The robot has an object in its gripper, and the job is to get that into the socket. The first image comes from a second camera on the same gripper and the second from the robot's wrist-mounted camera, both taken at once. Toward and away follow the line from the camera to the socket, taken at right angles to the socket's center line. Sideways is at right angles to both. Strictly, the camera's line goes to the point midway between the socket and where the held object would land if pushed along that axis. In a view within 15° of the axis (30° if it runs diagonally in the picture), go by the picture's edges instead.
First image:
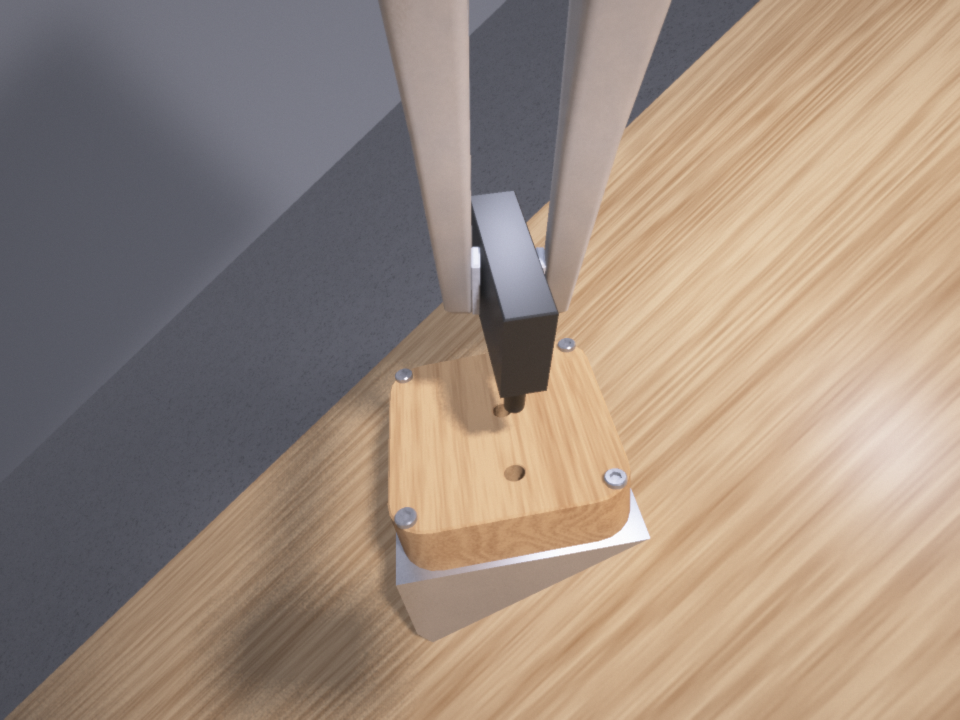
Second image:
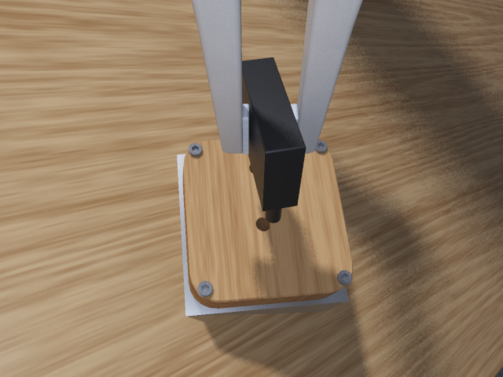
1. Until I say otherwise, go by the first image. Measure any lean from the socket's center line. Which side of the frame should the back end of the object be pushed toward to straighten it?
Left
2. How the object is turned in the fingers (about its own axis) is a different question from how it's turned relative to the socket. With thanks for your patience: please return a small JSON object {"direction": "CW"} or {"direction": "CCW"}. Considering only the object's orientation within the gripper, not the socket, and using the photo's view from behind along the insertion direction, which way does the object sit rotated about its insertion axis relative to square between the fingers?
{"direction": "CCW"}
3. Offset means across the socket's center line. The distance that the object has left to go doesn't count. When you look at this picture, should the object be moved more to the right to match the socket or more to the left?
left
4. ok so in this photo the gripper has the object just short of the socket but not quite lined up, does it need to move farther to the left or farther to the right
farther to the left
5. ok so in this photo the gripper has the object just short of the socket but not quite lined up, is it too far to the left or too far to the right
too far to the right
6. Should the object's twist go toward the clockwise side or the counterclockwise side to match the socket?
clockwise
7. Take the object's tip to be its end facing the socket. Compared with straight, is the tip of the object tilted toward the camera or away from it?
The tip is tilted 15.1° away from the camera.
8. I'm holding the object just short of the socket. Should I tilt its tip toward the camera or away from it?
Toward the camera.
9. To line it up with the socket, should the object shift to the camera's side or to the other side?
the camera's side
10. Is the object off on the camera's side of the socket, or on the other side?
the other side
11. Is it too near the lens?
No
